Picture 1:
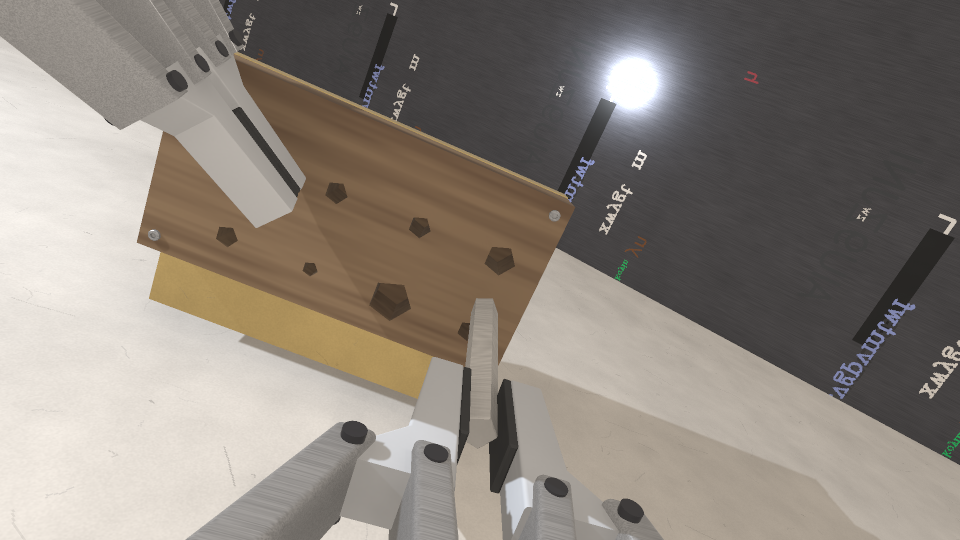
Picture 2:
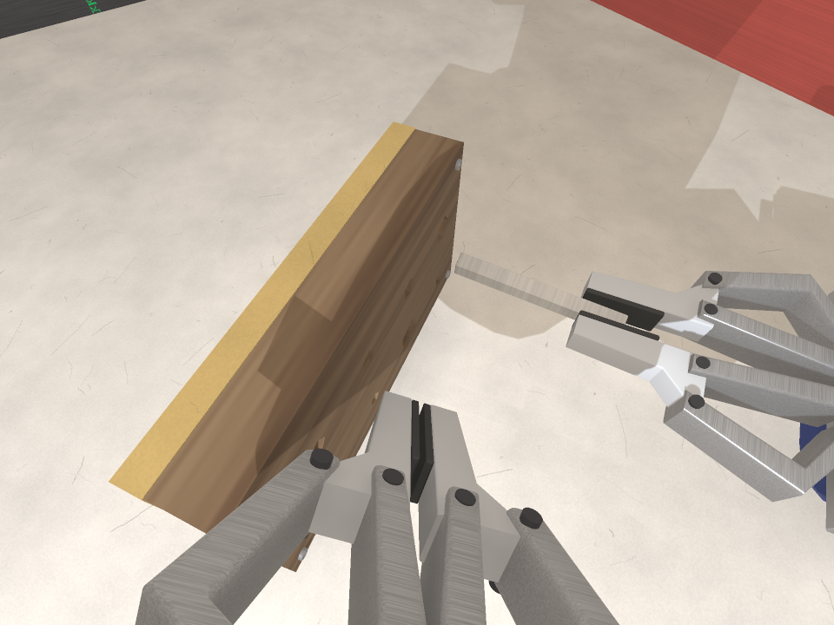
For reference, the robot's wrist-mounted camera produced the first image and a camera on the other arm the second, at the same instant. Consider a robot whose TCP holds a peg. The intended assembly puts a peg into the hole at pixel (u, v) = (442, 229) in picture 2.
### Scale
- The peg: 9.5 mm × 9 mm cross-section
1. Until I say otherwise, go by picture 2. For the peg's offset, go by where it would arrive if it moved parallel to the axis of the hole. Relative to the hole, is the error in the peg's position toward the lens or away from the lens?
Away from the lens
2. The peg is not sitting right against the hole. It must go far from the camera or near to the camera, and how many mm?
Near to the camera, by 13.2 mm.
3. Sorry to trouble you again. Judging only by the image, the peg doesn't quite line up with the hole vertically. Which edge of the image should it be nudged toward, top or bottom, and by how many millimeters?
Top, 10.2 mm
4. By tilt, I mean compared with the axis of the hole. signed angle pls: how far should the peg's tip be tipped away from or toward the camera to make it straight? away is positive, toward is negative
+3°
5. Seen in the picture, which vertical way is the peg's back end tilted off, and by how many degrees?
Down, 3°
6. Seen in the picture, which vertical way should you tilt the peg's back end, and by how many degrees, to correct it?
Up, 3°
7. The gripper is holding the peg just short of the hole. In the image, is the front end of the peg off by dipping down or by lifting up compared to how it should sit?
up
